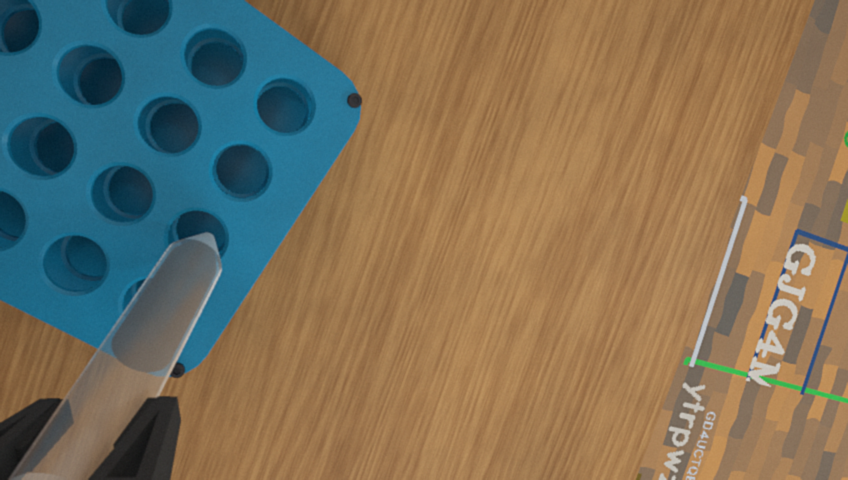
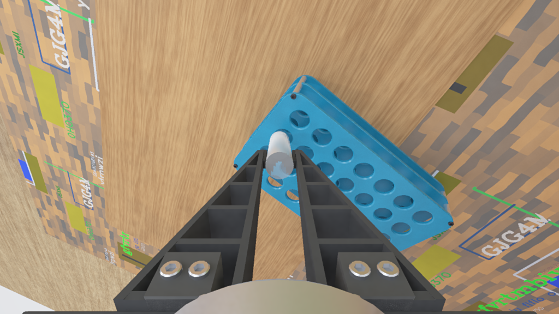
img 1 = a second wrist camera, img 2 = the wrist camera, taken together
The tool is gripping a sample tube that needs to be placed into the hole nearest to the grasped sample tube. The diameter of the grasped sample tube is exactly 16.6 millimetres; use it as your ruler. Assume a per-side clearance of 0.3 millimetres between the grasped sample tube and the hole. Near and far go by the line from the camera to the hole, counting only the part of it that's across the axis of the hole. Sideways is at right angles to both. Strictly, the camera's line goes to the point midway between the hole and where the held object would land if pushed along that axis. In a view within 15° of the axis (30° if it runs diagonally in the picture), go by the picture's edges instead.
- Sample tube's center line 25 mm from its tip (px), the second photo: (279, 143)
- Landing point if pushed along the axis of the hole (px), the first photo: (208, 237)
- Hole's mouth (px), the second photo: (283, 137)
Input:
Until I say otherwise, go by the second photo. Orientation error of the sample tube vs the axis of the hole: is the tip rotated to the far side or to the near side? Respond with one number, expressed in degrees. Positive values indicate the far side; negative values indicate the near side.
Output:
+26
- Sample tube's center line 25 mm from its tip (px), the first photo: (181, 282)
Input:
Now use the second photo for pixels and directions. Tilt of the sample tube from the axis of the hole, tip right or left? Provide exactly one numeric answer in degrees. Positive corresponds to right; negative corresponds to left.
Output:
-5
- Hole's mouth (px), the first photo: (196, 238)
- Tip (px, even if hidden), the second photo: (279, 137)
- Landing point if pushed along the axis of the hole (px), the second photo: (279, 137)
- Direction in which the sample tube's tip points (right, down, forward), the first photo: [-0.01, -0.50, 0.87]
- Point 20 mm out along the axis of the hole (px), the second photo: (277, 149)
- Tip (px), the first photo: (207, 238)
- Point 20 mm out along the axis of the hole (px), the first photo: (191, 247)
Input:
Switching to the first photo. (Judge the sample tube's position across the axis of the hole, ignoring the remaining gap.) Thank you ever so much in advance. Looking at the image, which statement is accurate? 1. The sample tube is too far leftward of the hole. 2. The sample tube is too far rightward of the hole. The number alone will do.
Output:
2
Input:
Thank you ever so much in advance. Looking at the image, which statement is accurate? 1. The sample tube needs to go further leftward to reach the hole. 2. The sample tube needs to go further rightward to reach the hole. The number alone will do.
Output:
1
